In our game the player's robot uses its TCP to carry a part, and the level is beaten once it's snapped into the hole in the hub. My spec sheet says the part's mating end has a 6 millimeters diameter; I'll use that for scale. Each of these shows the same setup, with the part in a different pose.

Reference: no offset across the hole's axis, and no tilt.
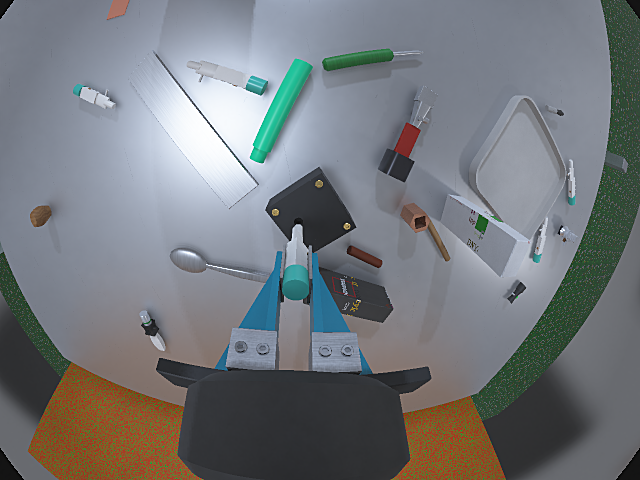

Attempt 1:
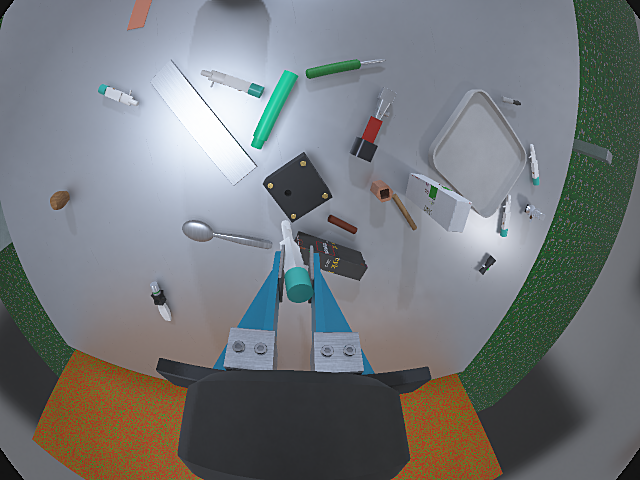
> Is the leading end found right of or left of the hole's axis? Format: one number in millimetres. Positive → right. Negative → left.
0
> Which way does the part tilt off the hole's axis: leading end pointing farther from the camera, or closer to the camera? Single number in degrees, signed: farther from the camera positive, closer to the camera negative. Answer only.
-3.1
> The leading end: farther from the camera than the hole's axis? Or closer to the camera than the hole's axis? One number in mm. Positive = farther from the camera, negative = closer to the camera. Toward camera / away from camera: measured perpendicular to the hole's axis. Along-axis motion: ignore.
0

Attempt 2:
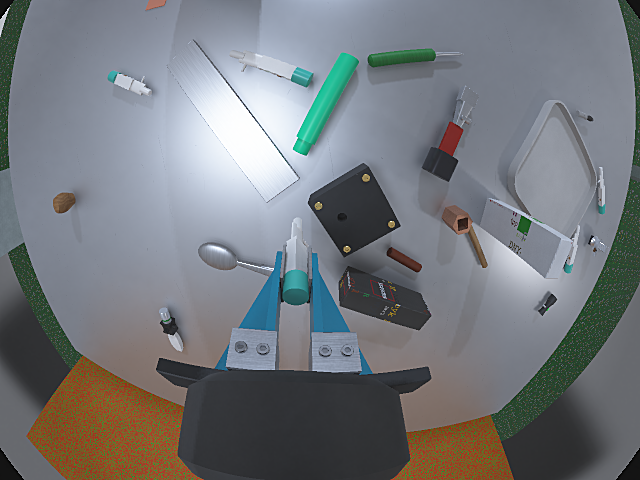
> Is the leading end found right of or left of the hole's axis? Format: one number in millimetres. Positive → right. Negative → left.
-30
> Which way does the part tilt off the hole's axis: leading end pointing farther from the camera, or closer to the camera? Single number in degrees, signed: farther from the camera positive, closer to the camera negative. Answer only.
-11.1
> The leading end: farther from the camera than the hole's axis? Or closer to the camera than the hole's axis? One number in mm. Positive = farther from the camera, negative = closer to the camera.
4

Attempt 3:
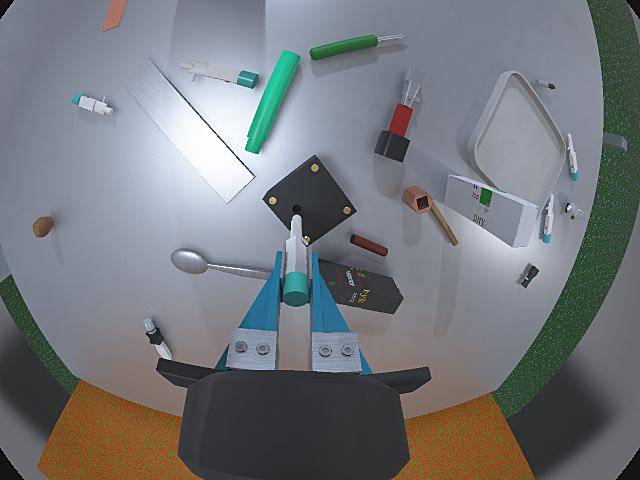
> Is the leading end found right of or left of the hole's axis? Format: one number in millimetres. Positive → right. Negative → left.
0
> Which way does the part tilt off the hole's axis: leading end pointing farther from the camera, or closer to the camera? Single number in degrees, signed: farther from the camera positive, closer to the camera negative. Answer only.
-14.4
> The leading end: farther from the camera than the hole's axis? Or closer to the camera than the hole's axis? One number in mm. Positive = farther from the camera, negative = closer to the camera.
3

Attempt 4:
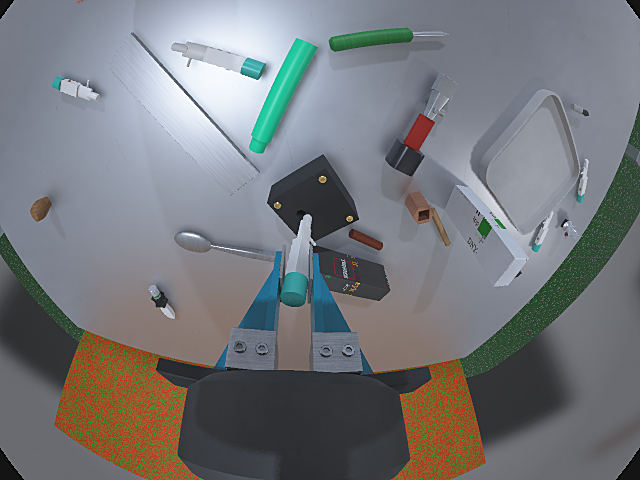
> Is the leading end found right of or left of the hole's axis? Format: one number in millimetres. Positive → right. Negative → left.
5
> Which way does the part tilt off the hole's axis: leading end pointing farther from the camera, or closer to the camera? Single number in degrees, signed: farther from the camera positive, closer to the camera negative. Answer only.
1.6
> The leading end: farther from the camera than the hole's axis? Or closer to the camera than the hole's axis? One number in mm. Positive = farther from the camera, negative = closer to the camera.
-5

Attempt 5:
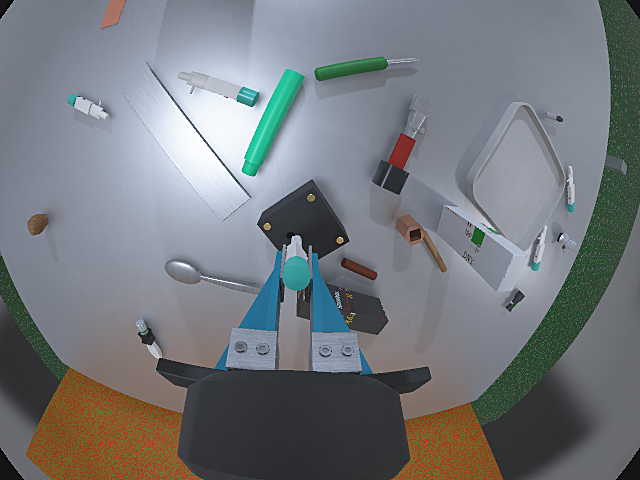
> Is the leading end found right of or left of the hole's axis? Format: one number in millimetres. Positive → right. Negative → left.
5
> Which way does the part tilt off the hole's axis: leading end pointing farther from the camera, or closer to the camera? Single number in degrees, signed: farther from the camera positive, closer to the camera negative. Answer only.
11.5

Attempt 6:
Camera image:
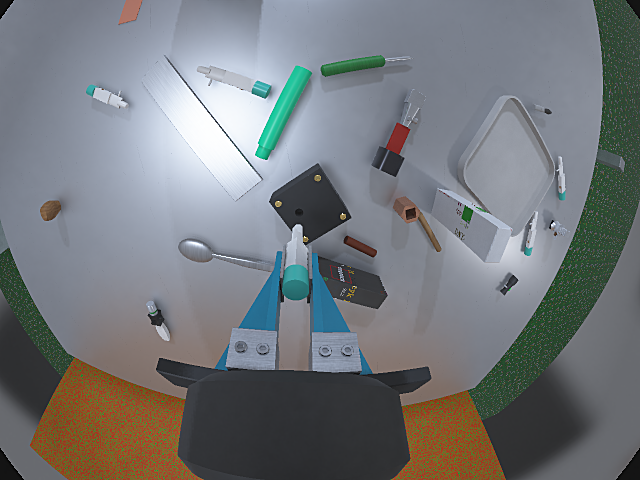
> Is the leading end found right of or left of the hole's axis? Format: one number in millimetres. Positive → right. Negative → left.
0
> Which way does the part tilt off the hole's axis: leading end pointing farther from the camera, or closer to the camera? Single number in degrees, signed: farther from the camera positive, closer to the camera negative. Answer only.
0.0
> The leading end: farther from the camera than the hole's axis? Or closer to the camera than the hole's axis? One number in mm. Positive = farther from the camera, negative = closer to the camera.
0

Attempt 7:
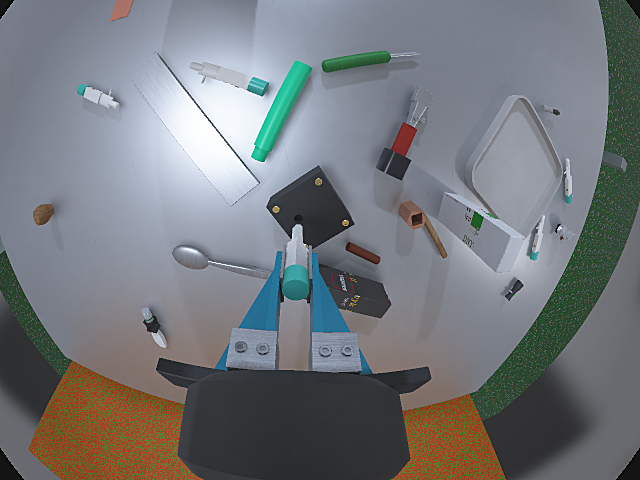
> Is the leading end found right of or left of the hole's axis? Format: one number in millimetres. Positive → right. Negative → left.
0
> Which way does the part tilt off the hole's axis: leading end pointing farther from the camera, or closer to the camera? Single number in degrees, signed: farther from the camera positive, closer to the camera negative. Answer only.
0.0
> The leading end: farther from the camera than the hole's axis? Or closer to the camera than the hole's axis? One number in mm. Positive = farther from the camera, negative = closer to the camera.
0
